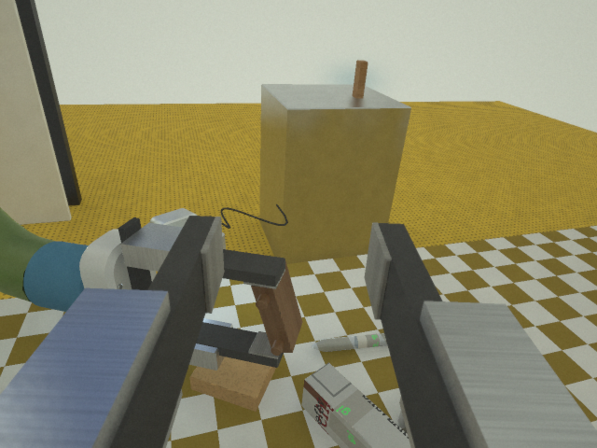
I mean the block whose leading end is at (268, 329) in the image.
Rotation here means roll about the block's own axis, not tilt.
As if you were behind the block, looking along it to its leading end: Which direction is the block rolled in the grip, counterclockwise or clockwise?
clockwise
